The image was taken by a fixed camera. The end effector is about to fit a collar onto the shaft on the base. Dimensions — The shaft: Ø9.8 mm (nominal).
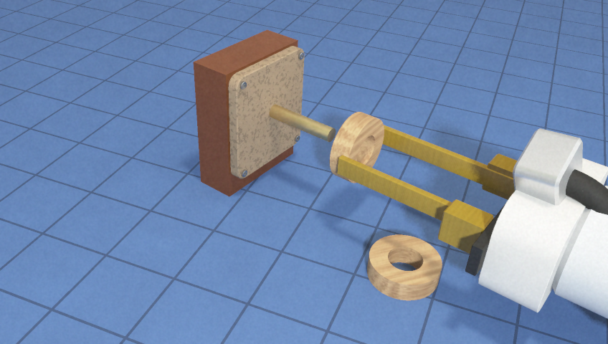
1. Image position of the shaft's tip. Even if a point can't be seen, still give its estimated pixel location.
(331, 135)
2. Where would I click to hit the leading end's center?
(348, 143)
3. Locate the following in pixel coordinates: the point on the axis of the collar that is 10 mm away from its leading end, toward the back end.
(361, 149)
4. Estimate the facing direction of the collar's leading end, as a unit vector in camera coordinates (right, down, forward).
[-0.80, -0.38, 0.46]
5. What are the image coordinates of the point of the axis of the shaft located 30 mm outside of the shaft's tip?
(370, 151)
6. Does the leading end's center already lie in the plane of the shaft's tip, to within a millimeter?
No
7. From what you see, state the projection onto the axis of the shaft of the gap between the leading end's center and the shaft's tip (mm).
13.8 mm
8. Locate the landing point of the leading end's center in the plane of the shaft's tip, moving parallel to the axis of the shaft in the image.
(331, 136)
